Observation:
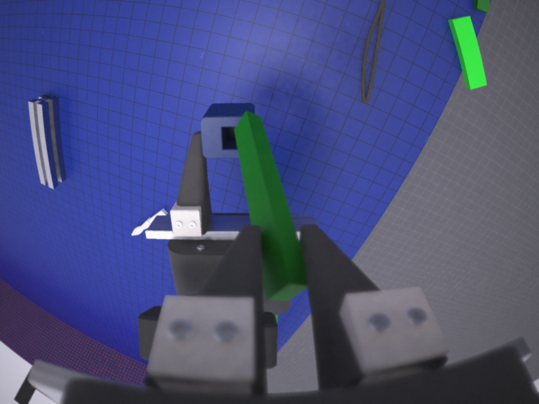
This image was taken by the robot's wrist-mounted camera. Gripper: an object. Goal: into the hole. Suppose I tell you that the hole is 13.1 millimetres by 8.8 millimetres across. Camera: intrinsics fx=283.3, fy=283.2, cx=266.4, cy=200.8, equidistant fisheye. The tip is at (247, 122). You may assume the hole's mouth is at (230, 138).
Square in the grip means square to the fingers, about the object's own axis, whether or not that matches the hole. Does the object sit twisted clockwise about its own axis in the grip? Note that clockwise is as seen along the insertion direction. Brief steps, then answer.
Across its tip, its midline runs from (239, 119) to (254, 125)
Square in the fingers, that would run from (238, 123) to (255, 122)
So it's rolled about 31° clockwise
Answer: yes
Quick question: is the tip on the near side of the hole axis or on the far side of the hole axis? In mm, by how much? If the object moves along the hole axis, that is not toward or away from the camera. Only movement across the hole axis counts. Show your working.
Tip at (247, 122), hole at (230, 138)
Gap along the axis ≈ 4.7 mm
Pushed straight in, it lands at (247, 120)
Its miss has a component of 21.1 px to the near side
Scale that way ≈ 1.78 px/mm
Offset = 21.1 / 1.78 = 11.9 mm
Answer: near side, 11.9 mm
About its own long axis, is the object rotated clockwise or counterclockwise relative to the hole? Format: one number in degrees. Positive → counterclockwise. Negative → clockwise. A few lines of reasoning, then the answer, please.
Across its tip, its midline runs from (239, 119) to (254, 125)
Matched to the hole, that would run from (238, 123) to (255, 122)
So it's rolled about 29° clockwise
Answer: -29
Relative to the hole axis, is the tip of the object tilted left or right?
left
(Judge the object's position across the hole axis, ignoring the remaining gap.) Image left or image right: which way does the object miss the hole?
Image right
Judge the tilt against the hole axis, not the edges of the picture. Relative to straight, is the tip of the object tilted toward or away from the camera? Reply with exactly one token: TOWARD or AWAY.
TOWARD
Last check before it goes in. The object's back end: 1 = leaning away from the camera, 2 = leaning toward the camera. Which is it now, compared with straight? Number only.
1
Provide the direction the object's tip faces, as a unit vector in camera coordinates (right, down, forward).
[-0.19, -0.75, 0.63]
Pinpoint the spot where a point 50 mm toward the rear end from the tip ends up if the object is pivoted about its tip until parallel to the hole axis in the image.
(243, 164)
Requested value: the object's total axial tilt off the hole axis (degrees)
19°
